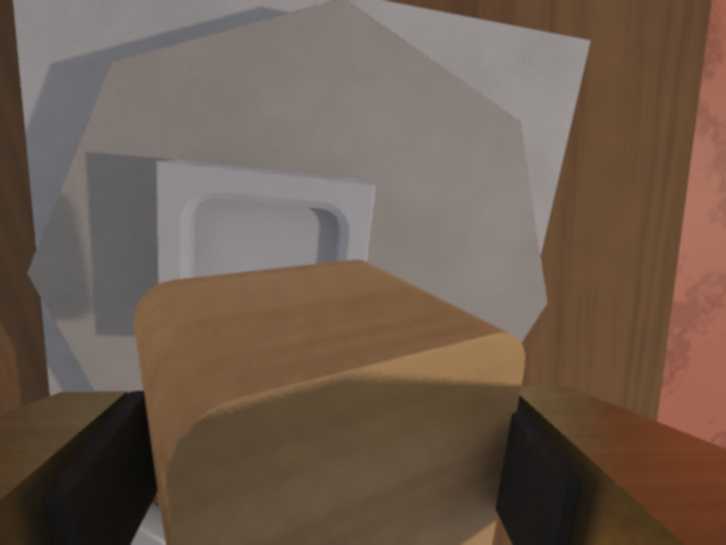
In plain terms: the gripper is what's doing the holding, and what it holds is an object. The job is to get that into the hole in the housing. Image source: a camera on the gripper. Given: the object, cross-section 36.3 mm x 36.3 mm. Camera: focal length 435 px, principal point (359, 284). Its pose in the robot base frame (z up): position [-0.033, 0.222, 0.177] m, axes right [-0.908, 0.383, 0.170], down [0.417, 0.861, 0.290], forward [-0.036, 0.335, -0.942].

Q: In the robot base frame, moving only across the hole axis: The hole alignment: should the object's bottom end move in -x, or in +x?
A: +x
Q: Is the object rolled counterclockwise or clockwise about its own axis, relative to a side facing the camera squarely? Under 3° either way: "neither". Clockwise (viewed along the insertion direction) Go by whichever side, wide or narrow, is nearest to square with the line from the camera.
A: clockwise
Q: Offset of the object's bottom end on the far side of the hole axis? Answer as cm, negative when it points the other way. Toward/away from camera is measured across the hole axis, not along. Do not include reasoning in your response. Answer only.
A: +0.2
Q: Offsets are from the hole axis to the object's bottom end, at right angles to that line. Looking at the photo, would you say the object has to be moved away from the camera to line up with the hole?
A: No
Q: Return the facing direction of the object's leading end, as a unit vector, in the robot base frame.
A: [0.30, -0.17, -0.94]
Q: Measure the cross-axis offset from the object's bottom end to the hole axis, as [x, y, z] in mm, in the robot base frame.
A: [2.0, -3.2, 0.0]
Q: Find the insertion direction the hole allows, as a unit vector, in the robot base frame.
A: [0.00, 0.00, -1.00]
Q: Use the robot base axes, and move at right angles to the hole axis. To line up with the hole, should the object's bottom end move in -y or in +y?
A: -y
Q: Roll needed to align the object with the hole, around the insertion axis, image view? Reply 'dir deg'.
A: cw 5
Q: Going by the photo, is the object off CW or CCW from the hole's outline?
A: It's off 5° CCW.
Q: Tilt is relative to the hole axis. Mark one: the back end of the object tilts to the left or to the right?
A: right
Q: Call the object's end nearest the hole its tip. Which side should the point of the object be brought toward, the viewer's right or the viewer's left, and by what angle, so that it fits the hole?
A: The viewer's right, 20°
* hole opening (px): (265, 277)
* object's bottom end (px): (275, 380)
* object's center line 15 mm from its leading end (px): (315, 437)
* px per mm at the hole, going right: 3.9
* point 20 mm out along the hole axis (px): (262, 302)
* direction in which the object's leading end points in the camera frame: [-0.50, -0.30, 0.82]
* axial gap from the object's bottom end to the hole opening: 5.1 cm
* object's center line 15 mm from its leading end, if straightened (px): (274, 442)
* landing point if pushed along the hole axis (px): (277, 284)
